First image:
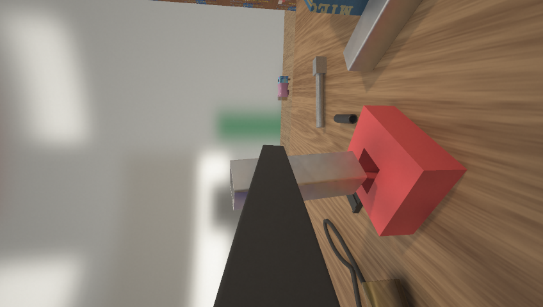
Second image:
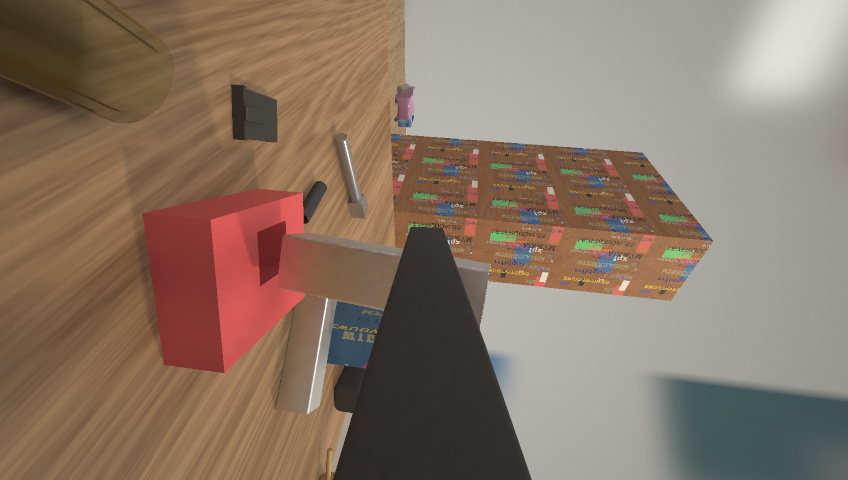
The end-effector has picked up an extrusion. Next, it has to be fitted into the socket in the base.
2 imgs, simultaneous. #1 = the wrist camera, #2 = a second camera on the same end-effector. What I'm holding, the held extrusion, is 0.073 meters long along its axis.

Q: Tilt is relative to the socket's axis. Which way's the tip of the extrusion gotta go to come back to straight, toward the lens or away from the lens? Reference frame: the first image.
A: Toward
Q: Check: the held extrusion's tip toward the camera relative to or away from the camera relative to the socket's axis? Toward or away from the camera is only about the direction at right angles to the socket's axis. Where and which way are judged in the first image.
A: Toward
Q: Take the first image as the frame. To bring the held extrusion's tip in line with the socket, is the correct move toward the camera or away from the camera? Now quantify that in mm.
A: Away, 2.7 mm
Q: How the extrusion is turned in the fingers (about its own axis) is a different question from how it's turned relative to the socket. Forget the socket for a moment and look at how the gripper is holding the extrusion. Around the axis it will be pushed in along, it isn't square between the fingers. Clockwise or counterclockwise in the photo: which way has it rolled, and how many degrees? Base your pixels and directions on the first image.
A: clockwise, 23 degrees
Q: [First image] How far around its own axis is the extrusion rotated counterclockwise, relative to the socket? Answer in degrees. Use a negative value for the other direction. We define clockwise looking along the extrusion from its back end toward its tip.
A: -11
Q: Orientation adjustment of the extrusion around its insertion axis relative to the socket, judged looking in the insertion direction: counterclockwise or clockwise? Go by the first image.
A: counterclockwise
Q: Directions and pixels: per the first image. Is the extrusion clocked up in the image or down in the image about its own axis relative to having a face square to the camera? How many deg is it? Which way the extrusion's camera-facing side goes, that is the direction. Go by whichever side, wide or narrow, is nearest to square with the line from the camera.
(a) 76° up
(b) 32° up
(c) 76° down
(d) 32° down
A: b
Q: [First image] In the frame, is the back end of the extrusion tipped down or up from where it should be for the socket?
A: down
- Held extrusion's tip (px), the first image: (352, 172)
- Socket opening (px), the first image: (365, 170)
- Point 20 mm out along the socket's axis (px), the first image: (335, 171)
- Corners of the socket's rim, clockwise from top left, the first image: (364, 147), (379, 169), (367, 194), (354, 171)
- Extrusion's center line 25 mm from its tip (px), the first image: (314, 176)
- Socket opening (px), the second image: (273, 251)
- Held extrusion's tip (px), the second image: (295, 258)
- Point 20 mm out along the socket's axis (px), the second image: (322, 256)
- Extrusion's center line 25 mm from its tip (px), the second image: (355, 270)
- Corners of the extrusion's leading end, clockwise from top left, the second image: (282, 234), (312, 232), (306, 280), (276, 288)
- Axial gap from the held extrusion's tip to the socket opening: 10.3 mm
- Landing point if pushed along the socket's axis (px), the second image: (270, 256)
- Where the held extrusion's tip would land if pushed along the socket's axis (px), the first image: (368, 172)
